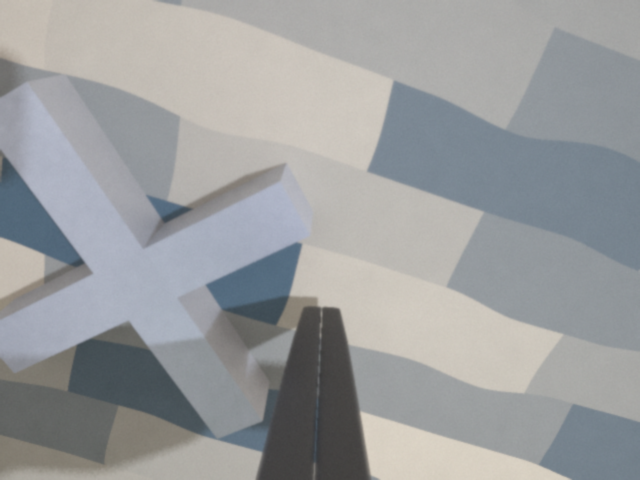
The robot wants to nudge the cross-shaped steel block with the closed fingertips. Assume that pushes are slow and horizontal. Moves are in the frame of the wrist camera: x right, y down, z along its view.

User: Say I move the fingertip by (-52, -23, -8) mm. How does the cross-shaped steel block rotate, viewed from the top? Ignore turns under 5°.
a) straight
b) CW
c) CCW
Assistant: c

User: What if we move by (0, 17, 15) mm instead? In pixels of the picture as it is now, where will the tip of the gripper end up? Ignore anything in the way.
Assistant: (321, 362)

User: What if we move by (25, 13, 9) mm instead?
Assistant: (404, 353)
